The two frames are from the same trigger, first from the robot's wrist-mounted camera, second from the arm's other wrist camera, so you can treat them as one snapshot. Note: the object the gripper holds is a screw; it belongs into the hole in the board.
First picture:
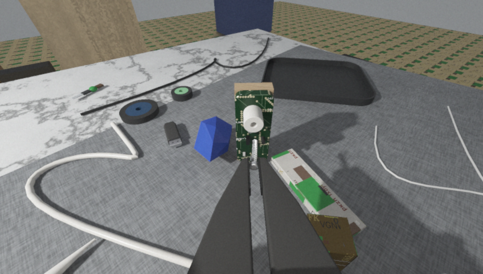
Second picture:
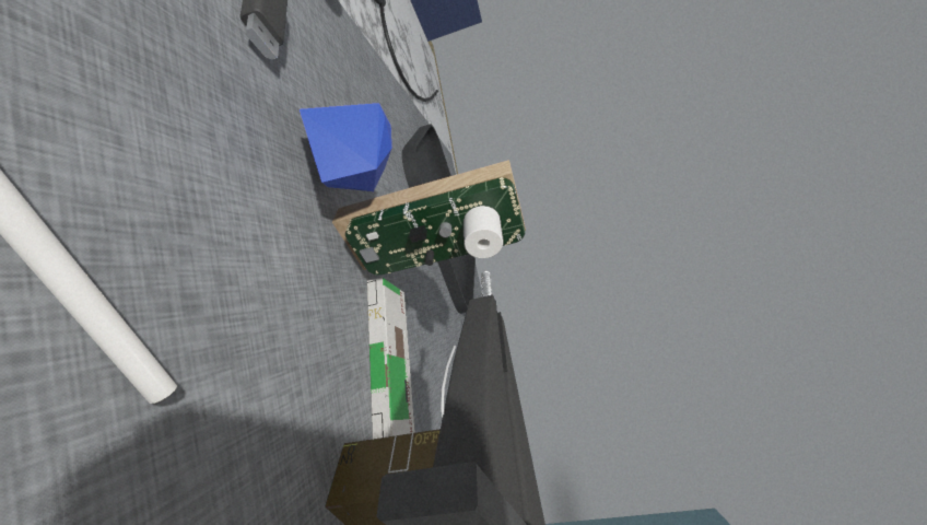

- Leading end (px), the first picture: [255, 141]
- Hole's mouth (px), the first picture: [253, 125]
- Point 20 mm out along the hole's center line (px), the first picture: [255, 141]
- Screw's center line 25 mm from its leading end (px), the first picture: [253, 167]
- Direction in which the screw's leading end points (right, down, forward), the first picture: [0.09, -0.67, 0.74]
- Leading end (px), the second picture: [485, 274]
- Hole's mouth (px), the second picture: [483, 244]
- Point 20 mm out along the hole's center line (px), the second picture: [486, 276]
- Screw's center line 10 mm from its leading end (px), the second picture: [486, 291]
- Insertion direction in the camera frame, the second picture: [-0.01, -0.67, 0.74]
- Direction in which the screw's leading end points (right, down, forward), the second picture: [0.01, -0.60, 0.80]
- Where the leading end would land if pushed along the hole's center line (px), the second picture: [483, 244]
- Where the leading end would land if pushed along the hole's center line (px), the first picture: [253, 125]

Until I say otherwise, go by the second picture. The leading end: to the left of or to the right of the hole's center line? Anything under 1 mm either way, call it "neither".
neither
